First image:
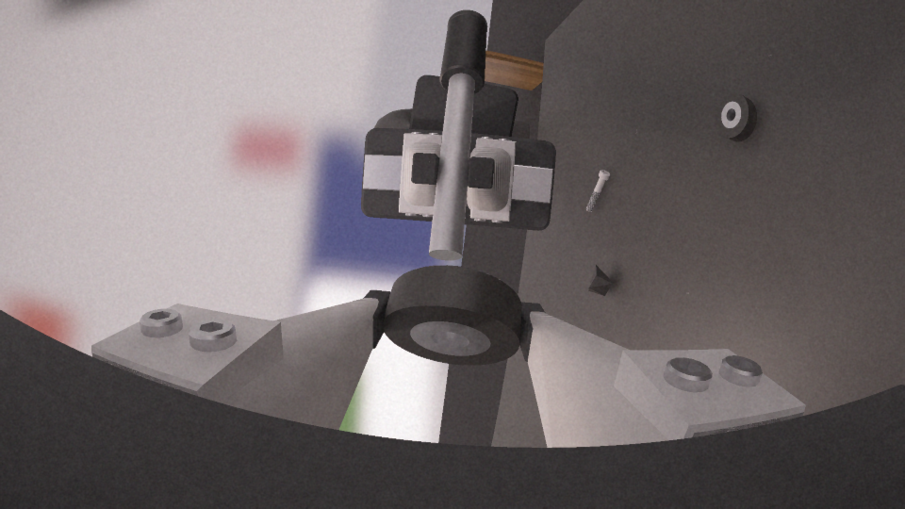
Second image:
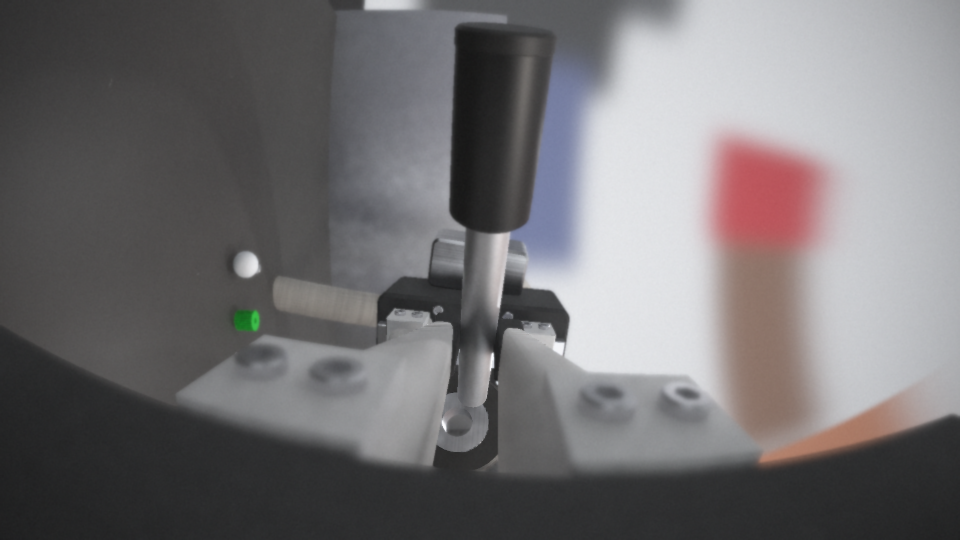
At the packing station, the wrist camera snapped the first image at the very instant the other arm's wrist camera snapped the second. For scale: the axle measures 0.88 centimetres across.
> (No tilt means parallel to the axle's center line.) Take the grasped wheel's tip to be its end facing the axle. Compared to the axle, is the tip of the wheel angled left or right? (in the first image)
Right.

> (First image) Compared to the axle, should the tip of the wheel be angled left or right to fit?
Left.

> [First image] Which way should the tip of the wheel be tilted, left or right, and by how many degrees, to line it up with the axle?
Left, 4 degrees

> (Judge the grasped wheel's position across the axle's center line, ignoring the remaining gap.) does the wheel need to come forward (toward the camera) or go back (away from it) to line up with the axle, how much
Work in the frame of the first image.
forward, 3.5 mm

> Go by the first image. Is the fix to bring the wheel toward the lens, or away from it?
Toward the lens, 3.5 mm.

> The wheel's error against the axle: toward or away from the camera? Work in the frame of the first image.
Away

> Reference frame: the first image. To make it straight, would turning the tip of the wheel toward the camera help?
Yes

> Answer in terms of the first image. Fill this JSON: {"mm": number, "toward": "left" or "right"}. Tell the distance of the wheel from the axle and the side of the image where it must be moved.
{"mm": 3.9, "toward": "left"}

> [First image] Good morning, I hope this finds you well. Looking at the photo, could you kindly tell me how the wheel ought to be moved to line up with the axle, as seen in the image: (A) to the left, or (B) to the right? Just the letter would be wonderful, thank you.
A
